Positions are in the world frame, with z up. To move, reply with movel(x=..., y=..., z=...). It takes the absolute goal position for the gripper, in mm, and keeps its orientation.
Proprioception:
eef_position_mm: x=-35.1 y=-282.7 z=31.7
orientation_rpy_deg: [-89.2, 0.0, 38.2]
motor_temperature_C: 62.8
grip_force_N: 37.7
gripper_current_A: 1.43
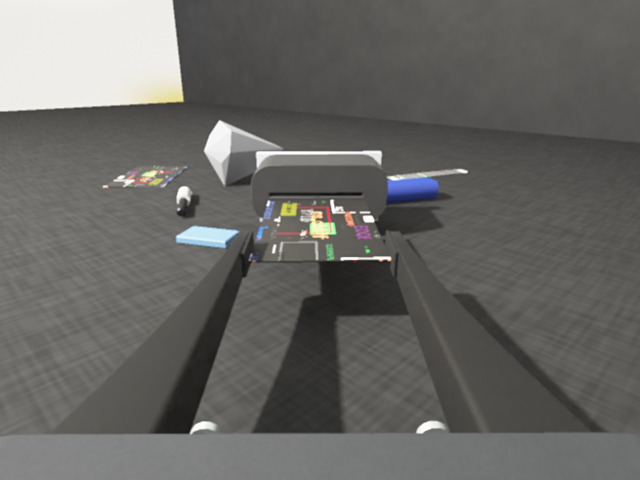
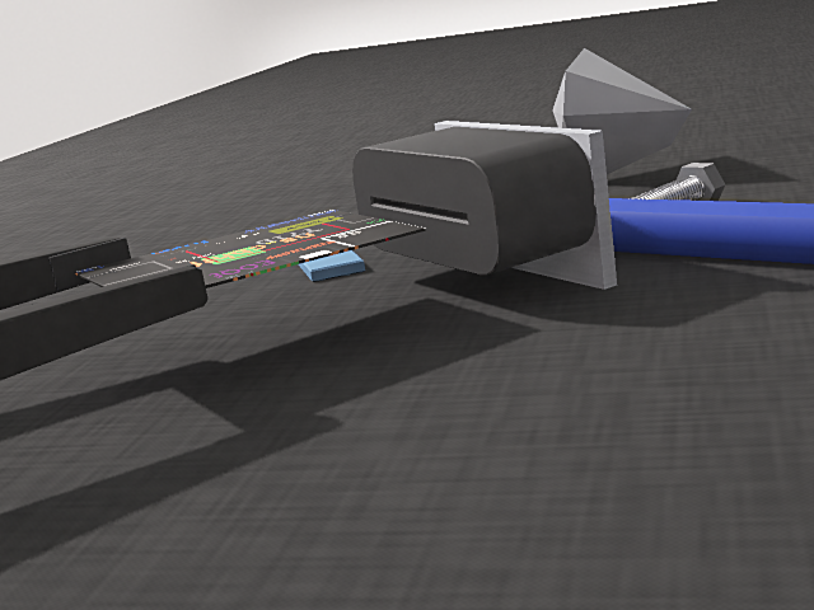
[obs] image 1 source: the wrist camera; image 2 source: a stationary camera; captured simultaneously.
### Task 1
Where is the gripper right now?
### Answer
x=-35.1 y=-282.7 z=31.7

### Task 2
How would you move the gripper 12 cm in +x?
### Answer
movel(x=84.9, y=-282.7, z=31.7)
